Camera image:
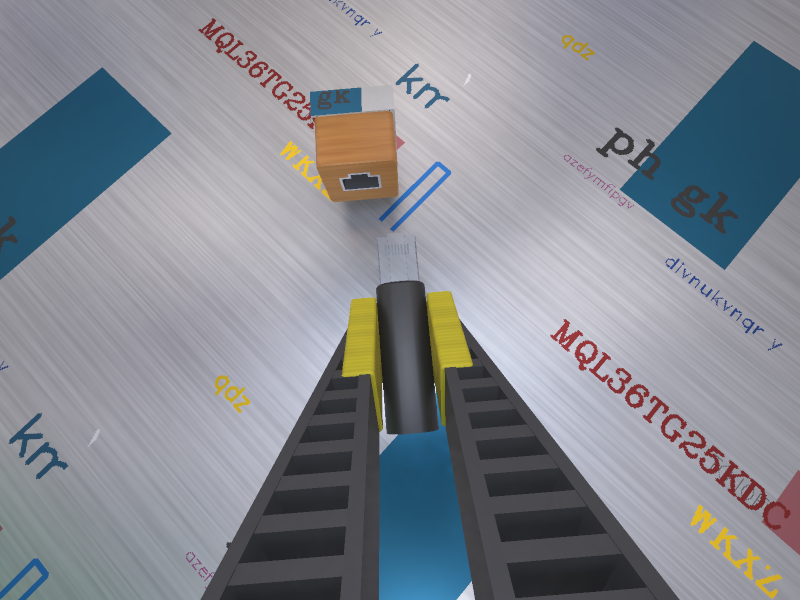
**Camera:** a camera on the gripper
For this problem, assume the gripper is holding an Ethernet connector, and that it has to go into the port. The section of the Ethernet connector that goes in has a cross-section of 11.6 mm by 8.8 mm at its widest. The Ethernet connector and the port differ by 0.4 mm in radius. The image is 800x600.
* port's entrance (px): (361, 183)
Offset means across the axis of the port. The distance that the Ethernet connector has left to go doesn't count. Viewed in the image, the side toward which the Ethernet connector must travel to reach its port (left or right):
Left
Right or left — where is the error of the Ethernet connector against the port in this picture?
Right
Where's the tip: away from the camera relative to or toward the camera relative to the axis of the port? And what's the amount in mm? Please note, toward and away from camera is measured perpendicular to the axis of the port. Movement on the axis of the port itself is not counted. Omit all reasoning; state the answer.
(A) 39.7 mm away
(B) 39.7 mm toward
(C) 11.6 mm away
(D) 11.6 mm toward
D
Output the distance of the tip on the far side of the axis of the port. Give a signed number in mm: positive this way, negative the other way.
-11.6
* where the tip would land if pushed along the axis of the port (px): (389, 162)
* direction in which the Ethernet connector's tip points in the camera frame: [-0.08, -0.97, 0.21]
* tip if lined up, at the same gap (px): (365, 253)
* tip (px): (396, 239)
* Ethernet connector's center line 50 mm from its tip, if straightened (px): (410, 406)
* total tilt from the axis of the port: 0°
